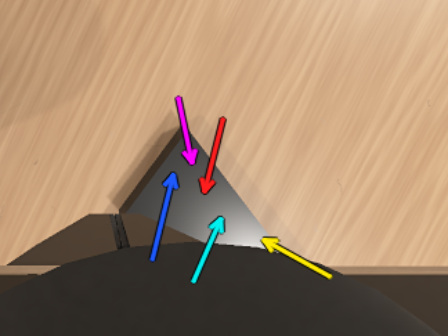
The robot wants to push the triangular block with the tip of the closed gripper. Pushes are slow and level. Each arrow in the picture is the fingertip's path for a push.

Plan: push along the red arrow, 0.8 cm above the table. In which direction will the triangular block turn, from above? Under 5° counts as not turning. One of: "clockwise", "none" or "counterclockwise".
counterclockwise
